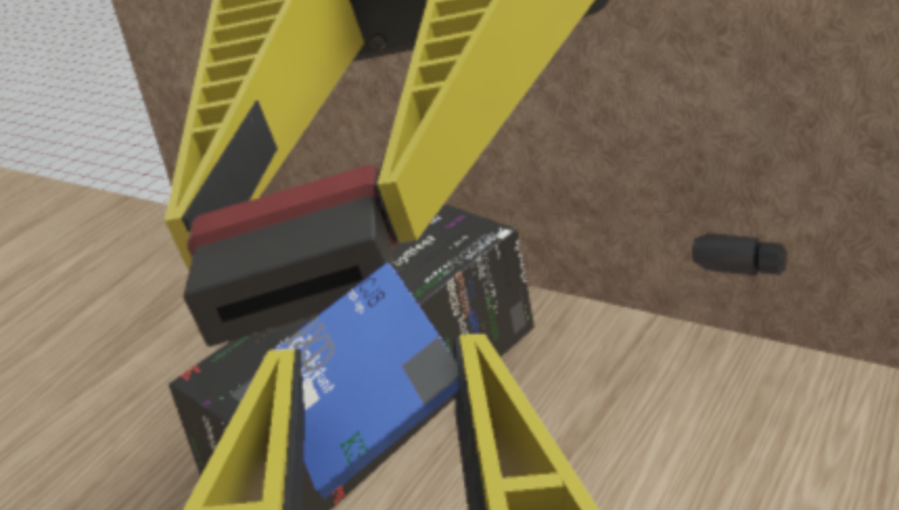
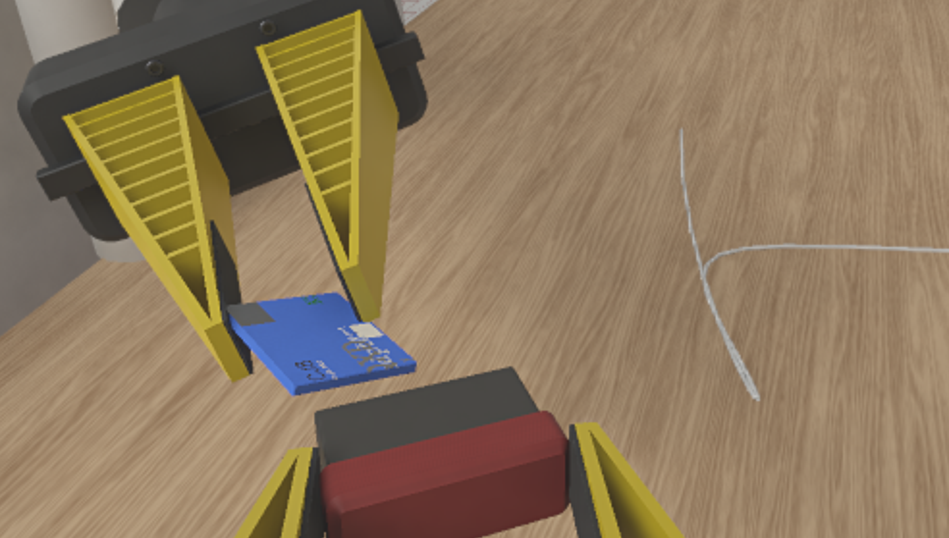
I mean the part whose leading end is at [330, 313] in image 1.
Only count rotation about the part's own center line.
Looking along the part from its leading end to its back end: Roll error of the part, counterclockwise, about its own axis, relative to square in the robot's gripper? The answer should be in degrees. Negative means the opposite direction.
-30
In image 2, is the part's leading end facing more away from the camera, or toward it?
Toward
